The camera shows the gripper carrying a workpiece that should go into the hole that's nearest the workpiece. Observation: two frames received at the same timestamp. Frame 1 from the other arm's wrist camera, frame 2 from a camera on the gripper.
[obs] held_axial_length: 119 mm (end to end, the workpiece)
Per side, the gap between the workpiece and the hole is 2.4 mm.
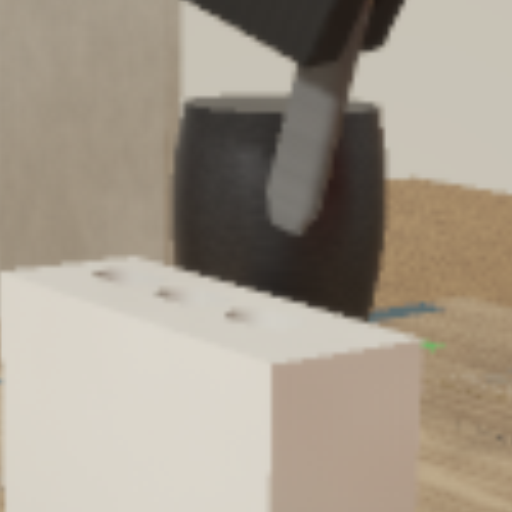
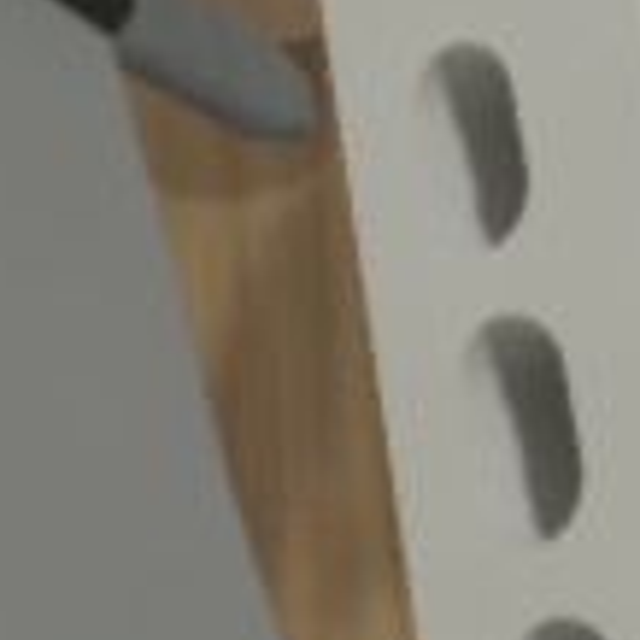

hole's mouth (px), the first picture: (265, 318)
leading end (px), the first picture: (286, 227)
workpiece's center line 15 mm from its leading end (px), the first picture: (312, 122)
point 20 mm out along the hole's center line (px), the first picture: (268, 172)
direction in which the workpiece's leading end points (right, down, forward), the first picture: [-0.24, 0.91, 0.35]
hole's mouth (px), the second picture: (468, 145)
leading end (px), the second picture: (298, 107)
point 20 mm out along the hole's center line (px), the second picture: (245, 81)
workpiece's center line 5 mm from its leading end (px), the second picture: (237, 72)
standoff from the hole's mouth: 12.4 mm
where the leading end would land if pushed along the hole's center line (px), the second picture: (434, 146)
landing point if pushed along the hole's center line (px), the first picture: (284, 317)

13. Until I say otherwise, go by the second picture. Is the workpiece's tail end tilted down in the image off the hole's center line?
no

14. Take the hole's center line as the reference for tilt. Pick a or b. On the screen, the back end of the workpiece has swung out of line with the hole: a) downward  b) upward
b

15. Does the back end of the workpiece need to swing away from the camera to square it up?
No

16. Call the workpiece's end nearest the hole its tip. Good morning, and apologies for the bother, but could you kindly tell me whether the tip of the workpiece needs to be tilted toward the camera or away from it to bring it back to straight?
Away

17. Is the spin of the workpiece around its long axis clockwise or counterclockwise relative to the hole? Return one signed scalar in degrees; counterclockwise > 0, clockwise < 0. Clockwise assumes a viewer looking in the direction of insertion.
+15.7

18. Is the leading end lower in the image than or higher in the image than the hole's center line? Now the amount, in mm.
lower, 0.6 mm

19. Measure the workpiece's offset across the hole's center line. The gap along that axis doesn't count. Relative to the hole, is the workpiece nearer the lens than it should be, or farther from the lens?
Farther

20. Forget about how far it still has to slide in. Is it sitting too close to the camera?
No

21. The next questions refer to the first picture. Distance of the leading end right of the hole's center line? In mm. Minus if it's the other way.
+2.6

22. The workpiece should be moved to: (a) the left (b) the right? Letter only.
a
